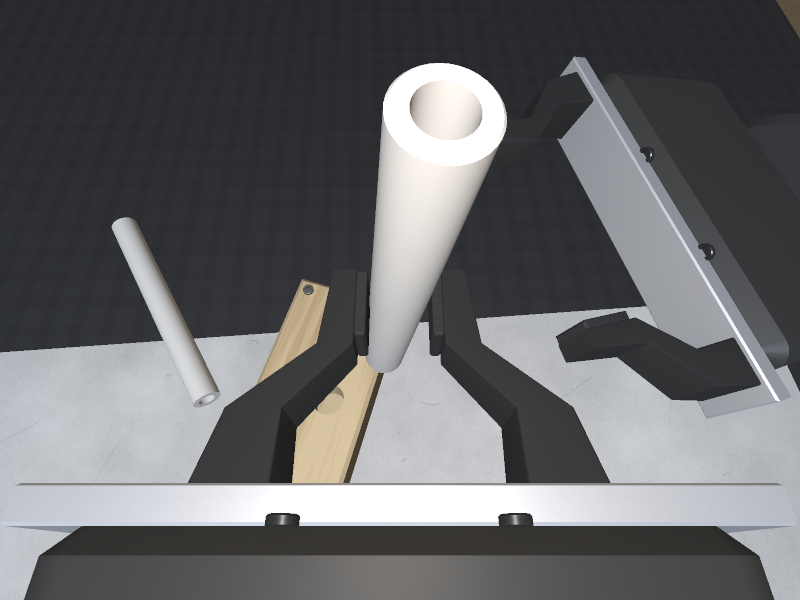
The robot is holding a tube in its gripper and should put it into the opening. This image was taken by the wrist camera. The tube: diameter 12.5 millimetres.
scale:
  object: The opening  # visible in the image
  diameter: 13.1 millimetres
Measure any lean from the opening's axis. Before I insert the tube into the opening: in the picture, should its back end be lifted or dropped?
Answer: Lifted
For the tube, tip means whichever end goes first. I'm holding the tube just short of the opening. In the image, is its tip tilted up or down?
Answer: Up
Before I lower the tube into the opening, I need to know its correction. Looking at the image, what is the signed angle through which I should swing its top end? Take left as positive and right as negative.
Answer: 3°
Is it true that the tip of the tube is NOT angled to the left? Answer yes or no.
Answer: no
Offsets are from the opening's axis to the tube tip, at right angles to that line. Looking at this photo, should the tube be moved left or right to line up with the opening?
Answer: It should be moved left.
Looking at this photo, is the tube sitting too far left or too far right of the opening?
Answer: It's sitting too far right.
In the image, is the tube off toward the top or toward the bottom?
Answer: Top
